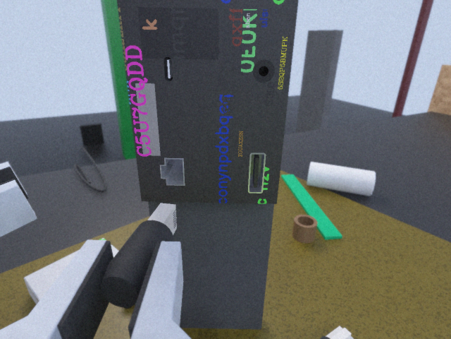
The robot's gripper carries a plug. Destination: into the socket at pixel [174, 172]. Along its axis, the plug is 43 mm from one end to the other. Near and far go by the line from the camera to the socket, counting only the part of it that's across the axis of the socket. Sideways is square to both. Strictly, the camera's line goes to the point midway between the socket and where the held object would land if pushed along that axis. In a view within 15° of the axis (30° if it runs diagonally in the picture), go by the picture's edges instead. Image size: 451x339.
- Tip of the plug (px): (169, 215)
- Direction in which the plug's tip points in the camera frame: [0.16, -0.37, 0.91]
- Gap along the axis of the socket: 12 mm
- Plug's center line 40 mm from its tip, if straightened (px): (143, 290)
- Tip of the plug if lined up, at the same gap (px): (169, 185)
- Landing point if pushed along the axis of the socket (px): (174, 200)

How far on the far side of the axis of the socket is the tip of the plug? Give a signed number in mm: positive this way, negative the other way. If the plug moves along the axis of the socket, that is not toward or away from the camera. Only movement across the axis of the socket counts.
14

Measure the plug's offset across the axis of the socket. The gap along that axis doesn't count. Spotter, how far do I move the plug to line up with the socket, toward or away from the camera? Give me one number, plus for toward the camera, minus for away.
+14 mm

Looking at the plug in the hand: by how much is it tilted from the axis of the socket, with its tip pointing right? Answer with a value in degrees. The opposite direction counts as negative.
9
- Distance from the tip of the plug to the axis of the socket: 15 mm
